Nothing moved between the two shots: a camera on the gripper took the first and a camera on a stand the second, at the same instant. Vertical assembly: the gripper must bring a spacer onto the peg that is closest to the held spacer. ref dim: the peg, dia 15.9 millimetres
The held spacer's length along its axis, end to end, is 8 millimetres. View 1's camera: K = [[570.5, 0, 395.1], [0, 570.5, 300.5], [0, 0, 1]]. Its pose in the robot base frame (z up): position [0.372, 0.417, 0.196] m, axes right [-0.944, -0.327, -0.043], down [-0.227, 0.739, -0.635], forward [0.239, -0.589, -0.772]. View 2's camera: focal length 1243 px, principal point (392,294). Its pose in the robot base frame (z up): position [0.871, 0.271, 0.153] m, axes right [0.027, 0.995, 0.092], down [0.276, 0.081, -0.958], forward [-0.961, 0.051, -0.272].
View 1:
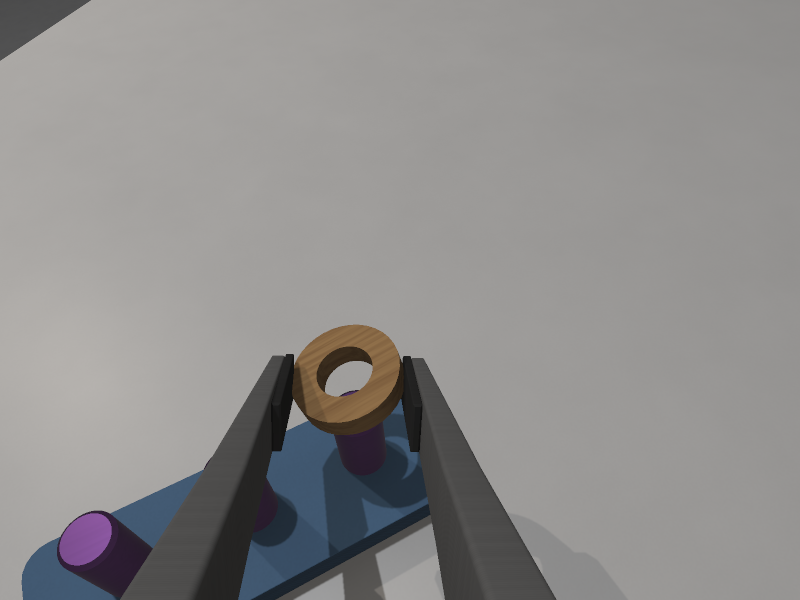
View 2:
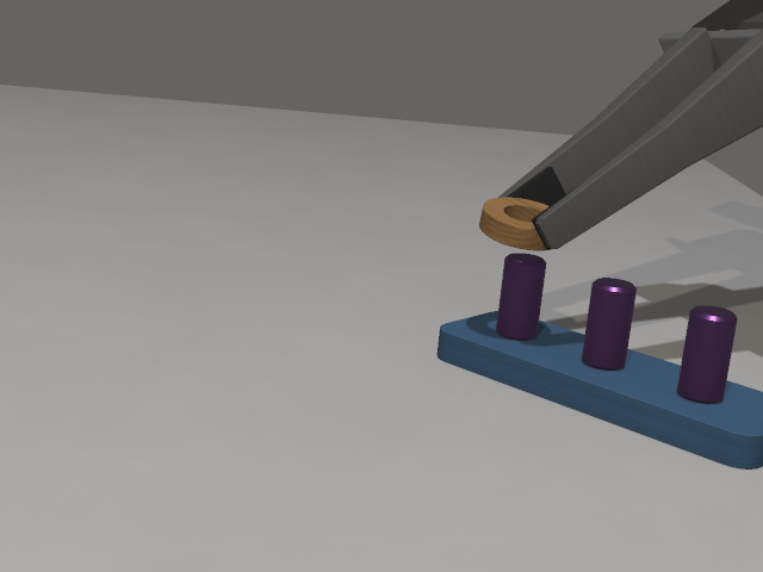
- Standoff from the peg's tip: 9 mm
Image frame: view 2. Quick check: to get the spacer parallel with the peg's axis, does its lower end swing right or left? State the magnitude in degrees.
5° right
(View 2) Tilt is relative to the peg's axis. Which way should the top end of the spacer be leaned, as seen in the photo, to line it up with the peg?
Left
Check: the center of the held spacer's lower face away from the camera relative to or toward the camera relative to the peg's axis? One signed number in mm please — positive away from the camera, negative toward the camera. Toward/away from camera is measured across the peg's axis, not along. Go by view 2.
-2
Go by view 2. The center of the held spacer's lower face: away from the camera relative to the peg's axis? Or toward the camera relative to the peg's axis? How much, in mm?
2 mm toward
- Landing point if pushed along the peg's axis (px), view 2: (518,257)
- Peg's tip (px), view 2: (525,257)
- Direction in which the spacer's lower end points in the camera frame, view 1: [0.22, 0.61, 0.76]
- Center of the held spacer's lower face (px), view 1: (352,384)
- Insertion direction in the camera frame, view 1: [0.04, 0.63, 0.77]
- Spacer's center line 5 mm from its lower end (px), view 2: (523,220)
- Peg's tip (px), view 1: (354,410)
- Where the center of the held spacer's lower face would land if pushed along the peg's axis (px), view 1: (355,400)
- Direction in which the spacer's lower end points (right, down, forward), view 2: [-0.16, 0.89, 0.42]
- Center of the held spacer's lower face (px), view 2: (521,233)
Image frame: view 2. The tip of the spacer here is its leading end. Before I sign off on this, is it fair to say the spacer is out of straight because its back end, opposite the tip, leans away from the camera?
No
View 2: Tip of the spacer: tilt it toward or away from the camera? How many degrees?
Toward, 9°
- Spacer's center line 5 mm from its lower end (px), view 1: (347,376)
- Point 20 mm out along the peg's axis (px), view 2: (532,205)
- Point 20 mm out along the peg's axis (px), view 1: (347,375)
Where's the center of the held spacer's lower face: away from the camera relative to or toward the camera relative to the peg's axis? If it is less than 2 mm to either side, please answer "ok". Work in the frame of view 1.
Away
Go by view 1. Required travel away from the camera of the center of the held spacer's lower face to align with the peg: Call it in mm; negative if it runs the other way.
-3
